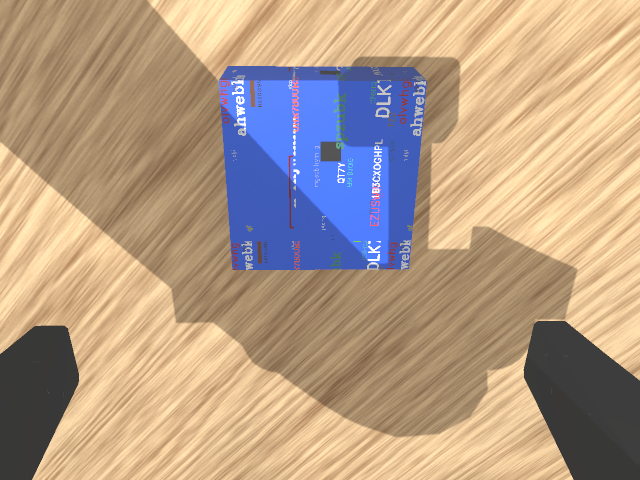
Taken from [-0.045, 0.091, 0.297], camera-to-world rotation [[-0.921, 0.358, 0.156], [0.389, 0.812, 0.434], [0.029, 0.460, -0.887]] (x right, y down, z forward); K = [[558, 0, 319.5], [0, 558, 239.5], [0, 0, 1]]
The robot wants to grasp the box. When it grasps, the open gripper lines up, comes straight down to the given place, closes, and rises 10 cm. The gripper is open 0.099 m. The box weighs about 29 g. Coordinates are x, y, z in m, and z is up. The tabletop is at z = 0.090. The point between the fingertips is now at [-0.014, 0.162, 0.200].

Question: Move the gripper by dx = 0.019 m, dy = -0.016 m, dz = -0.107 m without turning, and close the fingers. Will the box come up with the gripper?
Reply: No.

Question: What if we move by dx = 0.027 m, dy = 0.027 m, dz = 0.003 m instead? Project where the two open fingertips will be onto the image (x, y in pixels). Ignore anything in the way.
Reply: [39, 477] and [451, 470]

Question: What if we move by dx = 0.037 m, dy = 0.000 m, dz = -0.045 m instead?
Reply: [23, 294] and [355, 292]
